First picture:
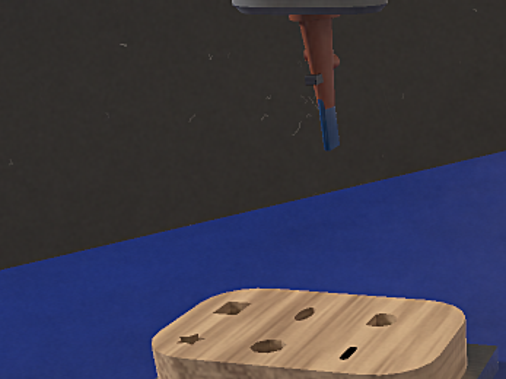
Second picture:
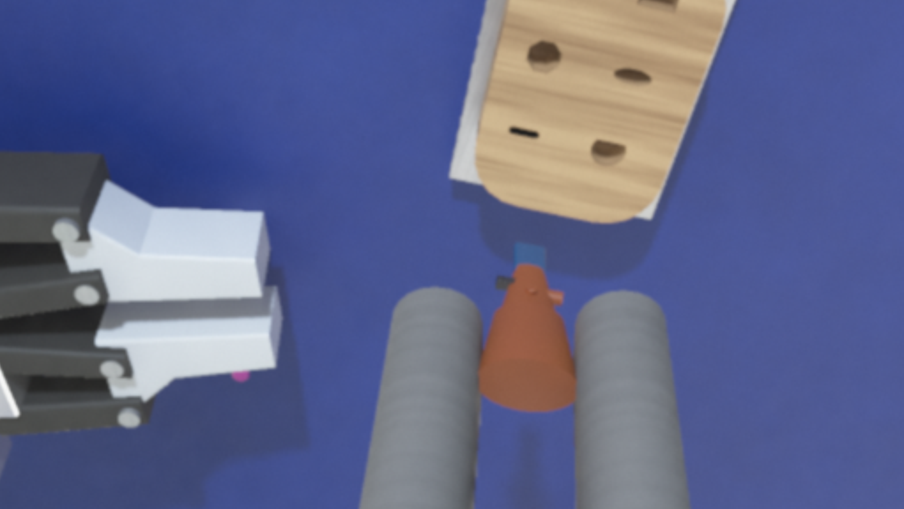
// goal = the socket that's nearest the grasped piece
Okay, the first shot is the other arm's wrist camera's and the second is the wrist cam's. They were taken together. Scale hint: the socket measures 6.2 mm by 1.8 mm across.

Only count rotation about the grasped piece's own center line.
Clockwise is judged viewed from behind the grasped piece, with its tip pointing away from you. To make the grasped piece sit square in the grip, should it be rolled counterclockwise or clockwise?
Counterclockwise

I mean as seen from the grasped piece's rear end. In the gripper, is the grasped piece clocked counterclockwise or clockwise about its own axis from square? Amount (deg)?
11° clockwise

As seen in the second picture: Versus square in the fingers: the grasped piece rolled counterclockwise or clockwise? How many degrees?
11° clockwise
